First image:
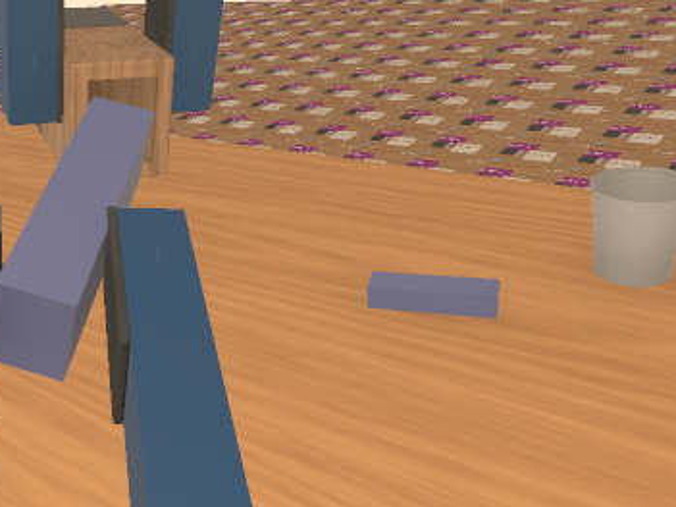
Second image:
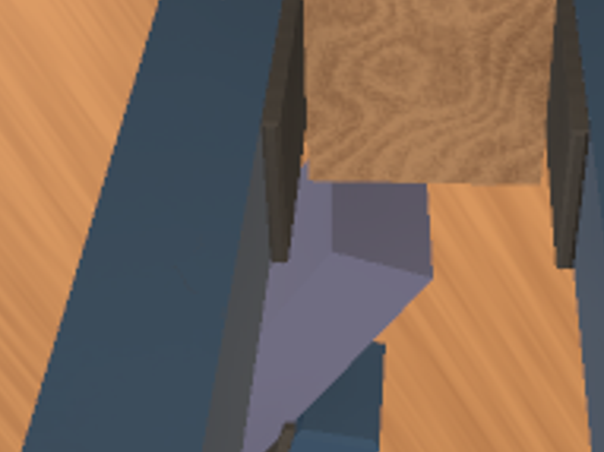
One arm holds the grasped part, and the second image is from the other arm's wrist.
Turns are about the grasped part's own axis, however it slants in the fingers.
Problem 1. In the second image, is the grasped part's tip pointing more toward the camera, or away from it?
toward

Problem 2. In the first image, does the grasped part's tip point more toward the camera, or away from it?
away

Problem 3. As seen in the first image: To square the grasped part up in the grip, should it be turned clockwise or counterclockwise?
counterclockwise

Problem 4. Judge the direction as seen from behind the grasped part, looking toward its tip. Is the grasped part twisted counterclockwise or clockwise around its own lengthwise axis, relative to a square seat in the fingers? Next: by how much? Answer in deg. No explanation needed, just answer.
6 degrees clockwise
